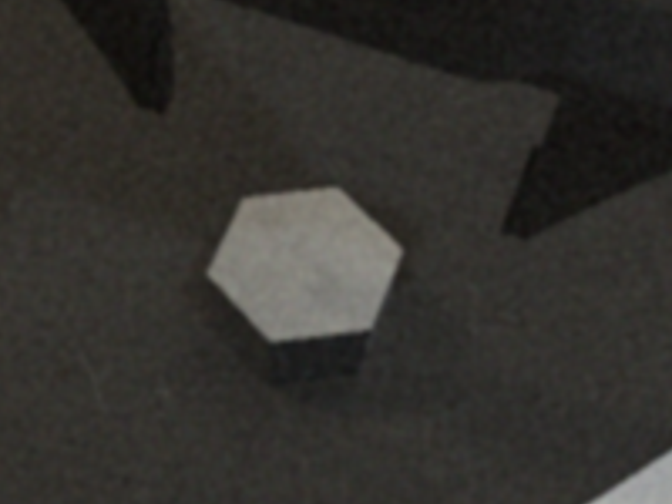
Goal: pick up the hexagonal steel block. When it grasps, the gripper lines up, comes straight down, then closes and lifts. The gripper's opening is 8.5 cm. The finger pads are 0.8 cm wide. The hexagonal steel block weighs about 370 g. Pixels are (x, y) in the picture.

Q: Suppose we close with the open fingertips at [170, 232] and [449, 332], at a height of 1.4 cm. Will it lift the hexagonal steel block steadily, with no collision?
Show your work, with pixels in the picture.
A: Way in: clear.
The fingers overlap it by 1.1 cm from their tips.
Width at the pads: 4.6 cm
Once gripped, the pads press on it head-on.
Weight: about 370 g
Center of mass: [302, 287], 0.1 cm horizontally from the middle of where it's gripped
The pads can hold that.
Answer: Yes
